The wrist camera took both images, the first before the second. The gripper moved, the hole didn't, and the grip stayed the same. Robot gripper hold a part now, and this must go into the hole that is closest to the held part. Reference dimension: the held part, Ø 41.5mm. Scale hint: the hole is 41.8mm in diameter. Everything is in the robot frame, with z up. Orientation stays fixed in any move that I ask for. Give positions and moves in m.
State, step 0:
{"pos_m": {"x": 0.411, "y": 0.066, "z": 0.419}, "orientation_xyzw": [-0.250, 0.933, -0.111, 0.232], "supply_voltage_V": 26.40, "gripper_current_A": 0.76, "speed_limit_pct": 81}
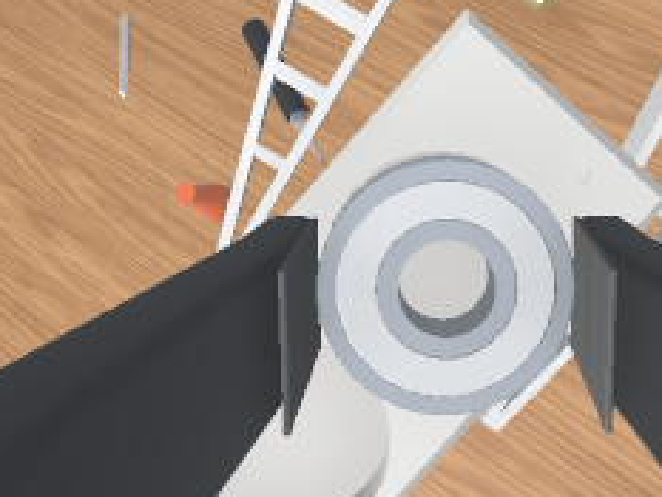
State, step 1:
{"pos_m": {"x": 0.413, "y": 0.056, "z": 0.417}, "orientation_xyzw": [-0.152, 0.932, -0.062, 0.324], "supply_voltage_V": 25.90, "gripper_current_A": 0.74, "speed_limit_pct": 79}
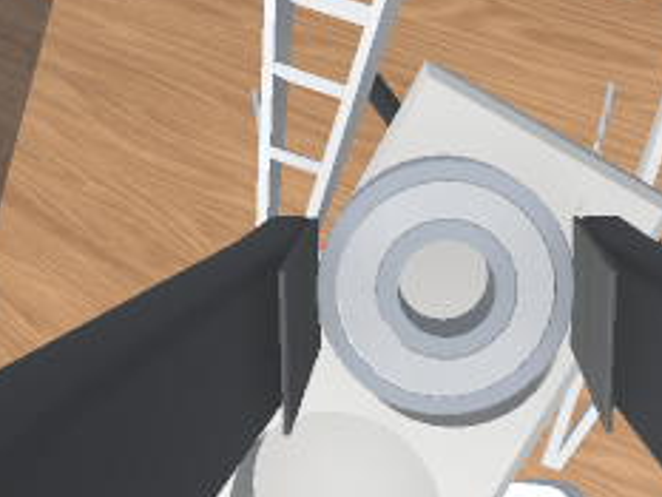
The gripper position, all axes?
{"x": 0.413, "y": 0.056, "z": 0.417}
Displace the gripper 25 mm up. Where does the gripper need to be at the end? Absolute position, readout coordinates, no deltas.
{"x": 0.413, "y": 0.056, "z": 0.442}
